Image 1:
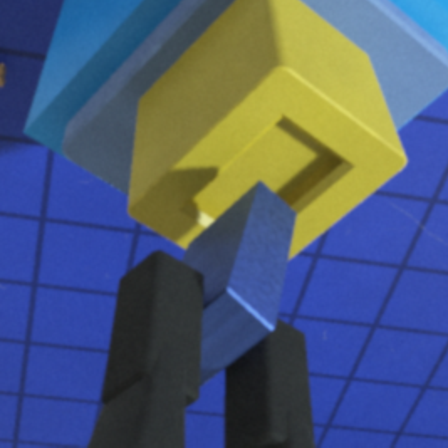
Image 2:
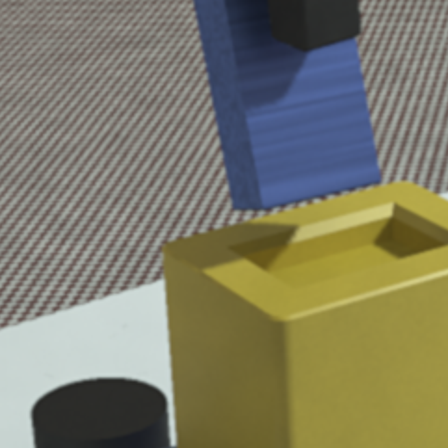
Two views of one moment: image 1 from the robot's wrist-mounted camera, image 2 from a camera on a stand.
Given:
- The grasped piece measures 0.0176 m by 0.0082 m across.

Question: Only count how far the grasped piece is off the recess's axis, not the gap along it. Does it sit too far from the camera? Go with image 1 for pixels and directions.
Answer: Yes.

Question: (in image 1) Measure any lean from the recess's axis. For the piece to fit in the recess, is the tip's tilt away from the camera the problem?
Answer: Yes

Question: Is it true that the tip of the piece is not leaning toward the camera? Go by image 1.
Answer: Yes

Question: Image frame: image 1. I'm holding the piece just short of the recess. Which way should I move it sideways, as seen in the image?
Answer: Right.

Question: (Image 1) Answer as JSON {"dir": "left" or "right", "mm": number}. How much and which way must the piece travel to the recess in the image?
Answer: {"dir": "right", "mm": 4}

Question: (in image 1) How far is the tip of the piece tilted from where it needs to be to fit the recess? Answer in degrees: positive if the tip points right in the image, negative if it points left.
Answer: +11°
